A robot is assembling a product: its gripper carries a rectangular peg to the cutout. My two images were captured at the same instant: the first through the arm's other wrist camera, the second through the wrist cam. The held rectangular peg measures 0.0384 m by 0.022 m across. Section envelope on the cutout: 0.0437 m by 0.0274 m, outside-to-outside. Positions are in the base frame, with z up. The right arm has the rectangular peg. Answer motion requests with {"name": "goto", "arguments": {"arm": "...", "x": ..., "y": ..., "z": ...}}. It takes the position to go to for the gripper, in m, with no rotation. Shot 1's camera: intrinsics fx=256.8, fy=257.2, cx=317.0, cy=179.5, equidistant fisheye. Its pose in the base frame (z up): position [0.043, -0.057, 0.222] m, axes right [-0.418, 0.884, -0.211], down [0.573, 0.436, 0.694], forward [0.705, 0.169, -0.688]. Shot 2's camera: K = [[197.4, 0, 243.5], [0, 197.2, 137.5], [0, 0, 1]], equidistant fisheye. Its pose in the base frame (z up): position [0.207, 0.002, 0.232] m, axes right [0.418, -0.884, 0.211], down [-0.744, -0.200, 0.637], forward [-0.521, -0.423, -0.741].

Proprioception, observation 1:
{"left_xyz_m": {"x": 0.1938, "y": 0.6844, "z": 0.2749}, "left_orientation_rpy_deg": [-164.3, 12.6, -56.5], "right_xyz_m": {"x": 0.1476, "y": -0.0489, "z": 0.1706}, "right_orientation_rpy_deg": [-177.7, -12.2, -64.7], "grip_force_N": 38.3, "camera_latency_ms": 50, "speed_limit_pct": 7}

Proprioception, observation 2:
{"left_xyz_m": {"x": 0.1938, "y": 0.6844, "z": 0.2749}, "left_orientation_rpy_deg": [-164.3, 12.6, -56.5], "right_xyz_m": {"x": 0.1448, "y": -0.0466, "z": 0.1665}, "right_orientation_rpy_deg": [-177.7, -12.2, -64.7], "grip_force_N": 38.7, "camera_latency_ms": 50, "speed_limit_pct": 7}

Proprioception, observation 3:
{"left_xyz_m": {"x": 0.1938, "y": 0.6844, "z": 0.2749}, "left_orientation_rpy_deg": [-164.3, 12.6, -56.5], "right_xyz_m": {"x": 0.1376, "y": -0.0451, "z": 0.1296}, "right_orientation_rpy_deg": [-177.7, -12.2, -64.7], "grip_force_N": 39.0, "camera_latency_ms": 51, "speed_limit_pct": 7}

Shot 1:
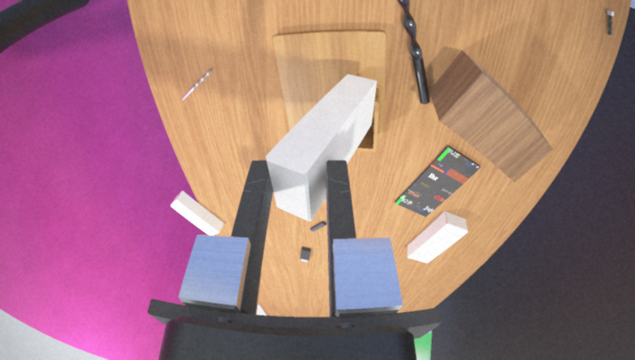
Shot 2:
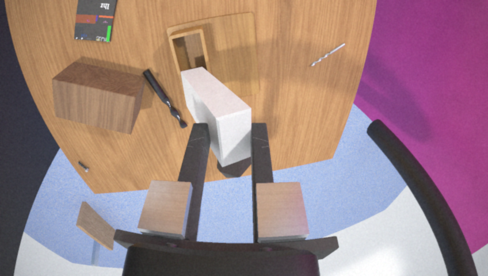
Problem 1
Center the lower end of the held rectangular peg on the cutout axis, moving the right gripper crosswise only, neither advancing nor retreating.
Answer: {"name": "goto", "arguments": {"arm": "right", "x": 0.1651, "y": -0.0321, "z": 0.1296}}

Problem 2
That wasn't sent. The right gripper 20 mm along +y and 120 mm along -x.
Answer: {"name": "goto", "arguments": {"arm": "right", "x": 0.0176, "y": -0.0251, "z": 0.1296}}

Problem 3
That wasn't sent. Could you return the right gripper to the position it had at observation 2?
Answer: {"name": "goto", "arguments": {"arm": "right", "x": 0.1448, "y": -0.0466, "z": 0.1665}}
